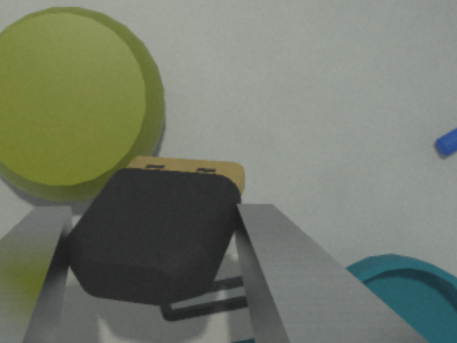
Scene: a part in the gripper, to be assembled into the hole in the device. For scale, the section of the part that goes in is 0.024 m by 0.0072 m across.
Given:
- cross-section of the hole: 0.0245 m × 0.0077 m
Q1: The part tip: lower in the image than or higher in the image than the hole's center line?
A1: higher
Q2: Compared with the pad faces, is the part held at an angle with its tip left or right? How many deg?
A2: 18.1° right
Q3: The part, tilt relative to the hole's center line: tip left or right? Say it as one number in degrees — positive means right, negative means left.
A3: 17.7
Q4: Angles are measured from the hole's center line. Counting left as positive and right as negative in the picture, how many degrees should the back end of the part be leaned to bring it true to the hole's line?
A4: -17.7°
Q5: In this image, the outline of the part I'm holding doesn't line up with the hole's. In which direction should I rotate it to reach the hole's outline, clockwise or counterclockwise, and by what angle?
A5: Counterclockwise, 10.7°.
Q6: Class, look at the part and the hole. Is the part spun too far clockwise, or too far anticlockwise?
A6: clockwise
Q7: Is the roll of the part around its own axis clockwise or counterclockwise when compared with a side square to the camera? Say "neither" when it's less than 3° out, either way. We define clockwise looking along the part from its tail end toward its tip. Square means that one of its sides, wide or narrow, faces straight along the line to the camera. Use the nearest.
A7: counterclockwise
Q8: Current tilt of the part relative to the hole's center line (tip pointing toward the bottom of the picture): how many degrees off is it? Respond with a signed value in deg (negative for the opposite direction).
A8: -27.4
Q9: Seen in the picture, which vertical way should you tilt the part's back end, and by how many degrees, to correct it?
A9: Up, 27.4°
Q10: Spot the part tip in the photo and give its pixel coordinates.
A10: (187, 173)
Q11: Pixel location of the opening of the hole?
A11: (210, 298)
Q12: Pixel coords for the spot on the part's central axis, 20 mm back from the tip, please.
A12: (158, 224)
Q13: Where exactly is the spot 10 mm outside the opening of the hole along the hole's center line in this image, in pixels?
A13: (213, 305)
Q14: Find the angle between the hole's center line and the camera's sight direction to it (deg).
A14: 10.8
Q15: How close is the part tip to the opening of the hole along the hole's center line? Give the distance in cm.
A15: Unclear when looking along the axis: probably 1.50 to 3.50 cm. A side view would help.
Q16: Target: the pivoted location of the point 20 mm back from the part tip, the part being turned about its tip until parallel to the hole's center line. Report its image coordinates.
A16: (192, 175)
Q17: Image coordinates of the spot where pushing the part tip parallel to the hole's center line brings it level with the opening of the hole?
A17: (182, 172)
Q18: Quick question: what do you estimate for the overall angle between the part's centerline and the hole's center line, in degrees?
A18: 33.5
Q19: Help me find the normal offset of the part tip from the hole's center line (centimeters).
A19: 3.11
